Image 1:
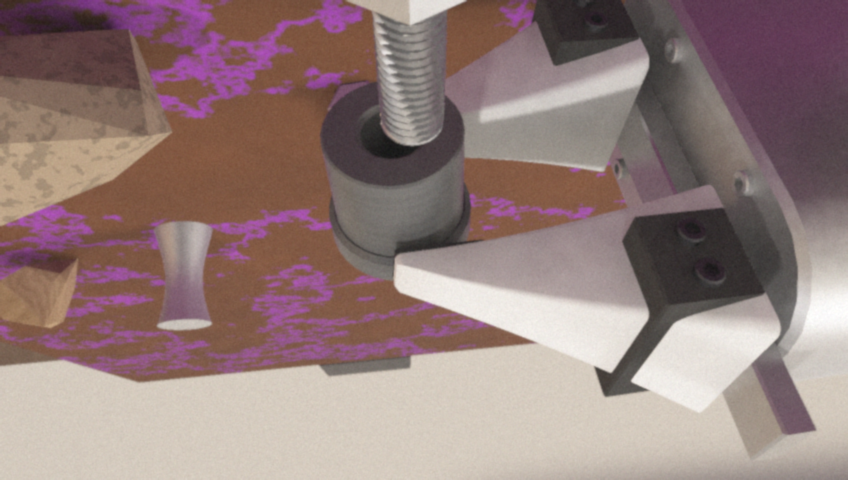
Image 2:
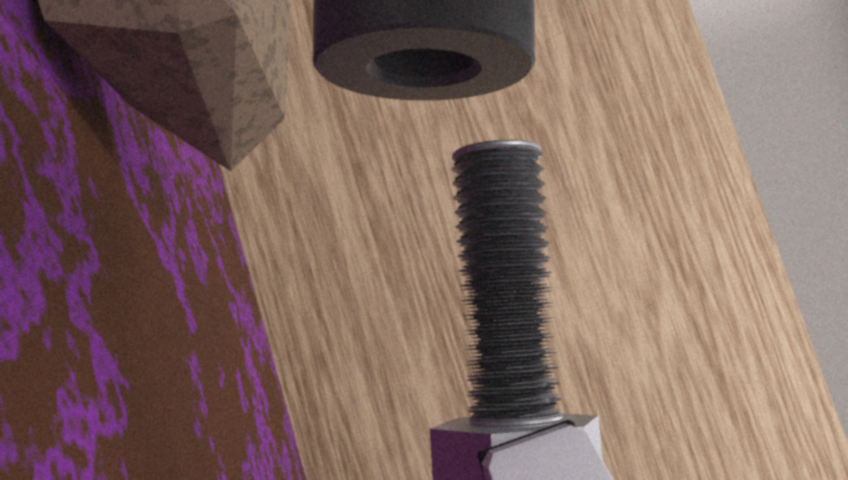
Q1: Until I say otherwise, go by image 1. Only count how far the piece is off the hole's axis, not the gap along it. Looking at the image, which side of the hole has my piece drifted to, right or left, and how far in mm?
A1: Right, 3 mm
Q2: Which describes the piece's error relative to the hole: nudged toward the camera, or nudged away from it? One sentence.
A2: It's nudged toward the camera.
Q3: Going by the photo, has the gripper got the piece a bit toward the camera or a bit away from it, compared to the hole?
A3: A bit toward the camera, 7 mm.
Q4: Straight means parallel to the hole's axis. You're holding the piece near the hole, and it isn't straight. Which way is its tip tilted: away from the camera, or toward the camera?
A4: away
